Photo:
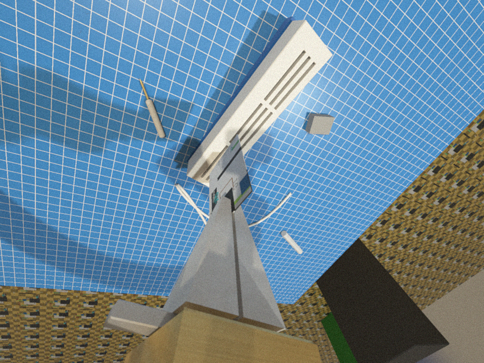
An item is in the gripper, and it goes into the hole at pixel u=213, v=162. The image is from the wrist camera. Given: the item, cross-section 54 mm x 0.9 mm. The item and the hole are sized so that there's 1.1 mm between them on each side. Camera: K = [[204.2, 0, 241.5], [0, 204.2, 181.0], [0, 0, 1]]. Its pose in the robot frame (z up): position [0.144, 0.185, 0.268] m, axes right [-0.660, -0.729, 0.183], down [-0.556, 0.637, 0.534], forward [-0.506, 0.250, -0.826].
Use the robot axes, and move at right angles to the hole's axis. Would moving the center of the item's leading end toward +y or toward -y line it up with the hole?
+y

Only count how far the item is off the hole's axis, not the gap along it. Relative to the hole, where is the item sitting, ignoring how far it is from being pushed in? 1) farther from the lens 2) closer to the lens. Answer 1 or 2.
2

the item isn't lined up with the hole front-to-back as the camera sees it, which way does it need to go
back, away from the camera

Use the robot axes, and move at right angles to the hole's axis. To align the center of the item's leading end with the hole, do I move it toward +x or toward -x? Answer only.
-x
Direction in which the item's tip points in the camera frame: [-0.12, -0.60, 0.79]
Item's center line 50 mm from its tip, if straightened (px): (225, 185)
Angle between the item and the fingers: 7°
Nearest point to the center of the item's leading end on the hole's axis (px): (214, 179)

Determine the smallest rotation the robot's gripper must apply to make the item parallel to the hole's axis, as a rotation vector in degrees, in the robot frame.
[0, 0, 0]
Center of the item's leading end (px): (222, 155)

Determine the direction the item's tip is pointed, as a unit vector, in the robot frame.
[0.02, -0.10, -1.00]
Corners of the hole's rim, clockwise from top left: (226, 145), (228, 146), (202, 178), (200, 177)
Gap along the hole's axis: 34.8 mm

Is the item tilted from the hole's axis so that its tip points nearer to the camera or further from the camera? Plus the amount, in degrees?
0°
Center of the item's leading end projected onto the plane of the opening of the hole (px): (221, 140)
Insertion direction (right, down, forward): [-0.12, -0.60, 0.79]
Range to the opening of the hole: 25.7 cm
